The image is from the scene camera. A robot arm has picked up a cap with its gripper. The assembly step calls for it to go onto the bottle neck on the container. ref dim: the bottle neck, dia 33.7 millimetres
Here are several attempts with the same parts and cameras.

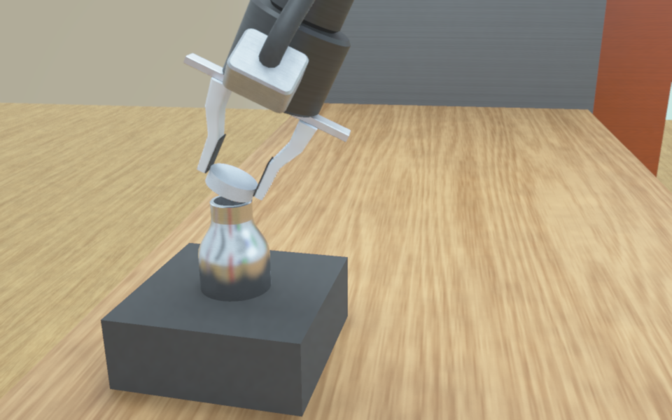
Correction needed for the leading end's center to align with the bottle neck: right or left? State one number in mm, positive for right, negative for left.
1.0

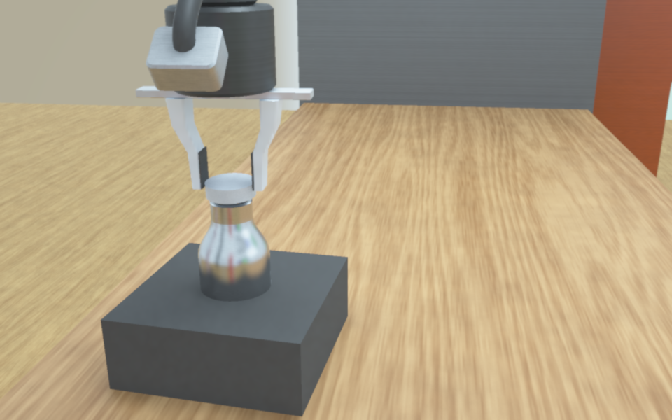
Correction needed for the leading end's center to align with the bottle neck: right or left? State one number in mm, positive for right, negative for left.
-0.4

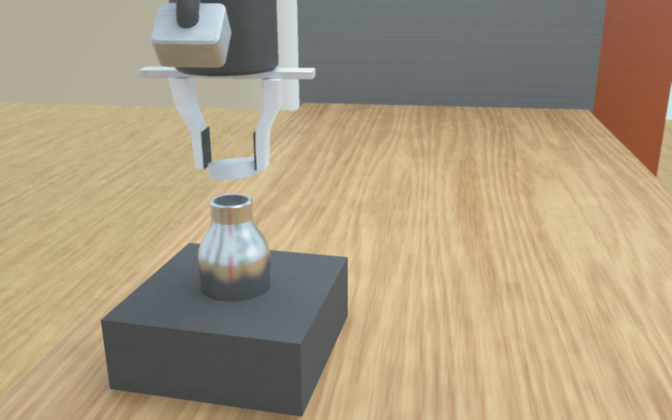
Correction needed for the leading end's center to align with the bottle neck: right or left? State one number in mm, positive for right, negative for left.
-3.7

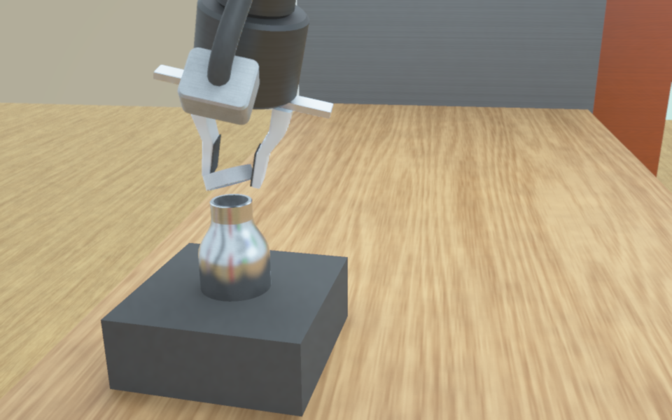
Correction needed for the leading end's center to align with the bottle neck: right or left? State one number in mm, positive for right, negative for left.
-0.5

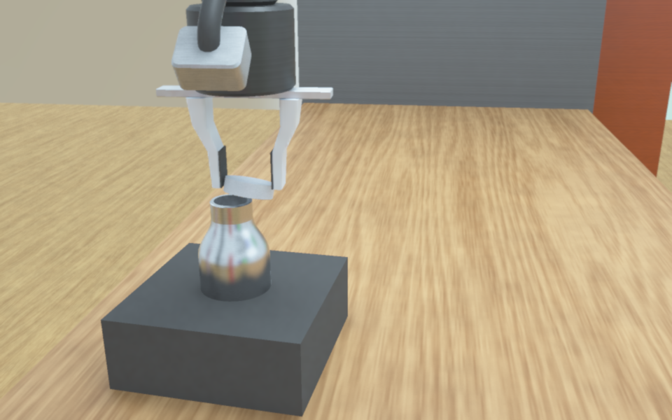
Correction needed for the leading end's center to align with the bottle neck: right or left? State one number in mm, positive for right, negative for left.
-13.6

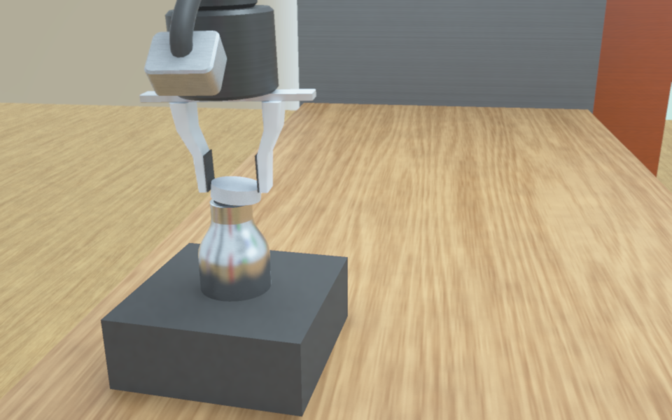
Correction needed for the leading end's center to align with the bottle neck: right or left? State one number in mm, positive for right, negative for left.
-3.8
